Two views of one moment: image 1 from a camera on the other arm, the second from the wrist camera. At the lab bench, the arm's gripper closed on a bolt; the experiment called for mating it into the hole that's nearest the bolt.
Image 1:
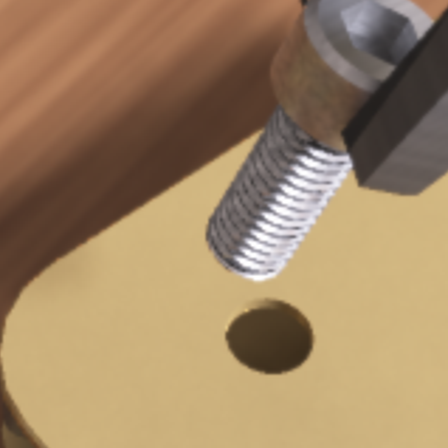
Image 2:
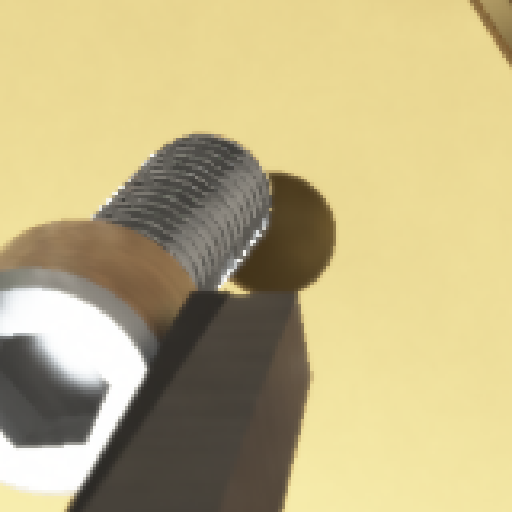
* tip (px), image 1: (244, 245)
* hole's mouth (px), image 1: (269, 335)
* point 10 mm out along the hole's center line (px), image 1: (278, 276)
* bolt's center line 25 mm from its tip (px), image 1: (363, 62)
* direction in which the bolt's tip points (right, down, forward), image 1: [-0.28, 0.66, 0.69]
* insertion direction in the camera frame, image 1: [0.03, 0.68, 0.74]
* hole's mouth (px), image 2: (272, 234)
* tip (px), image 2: (209, 191)
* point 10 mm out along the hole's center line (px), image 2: (228, 243)
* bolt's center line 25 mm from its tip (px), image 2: (64, 361)
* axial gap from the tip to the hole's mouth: 15 mm
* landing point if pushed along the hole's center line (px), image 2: (277, 183)
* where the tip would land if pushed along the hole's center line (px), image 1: (233, 335)

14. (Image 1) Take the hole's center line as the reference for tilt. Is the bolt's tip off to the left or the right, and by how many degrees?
The left, 17.3°

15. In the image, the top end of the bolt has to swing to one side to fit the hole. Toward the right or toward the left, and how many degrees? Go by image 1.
Toward the left, 17.3°

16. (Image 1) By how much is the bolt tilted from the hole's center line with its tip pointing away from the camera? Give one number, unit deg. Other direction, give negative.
-5.1

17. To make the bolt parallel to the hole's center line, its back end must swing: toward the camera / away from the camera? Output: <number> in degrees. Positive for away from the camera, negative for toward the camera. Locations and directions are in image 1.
-5.1

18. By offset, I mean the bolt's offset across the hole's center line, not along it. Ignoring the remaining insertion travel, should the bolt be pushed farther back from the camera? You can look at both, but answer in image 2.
Yes.

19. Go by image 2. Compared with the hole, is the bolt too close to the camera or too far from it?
Too close

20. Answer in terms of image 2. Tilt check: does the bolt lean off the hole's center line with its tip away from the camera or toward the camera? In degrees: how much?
toward, 3.1°
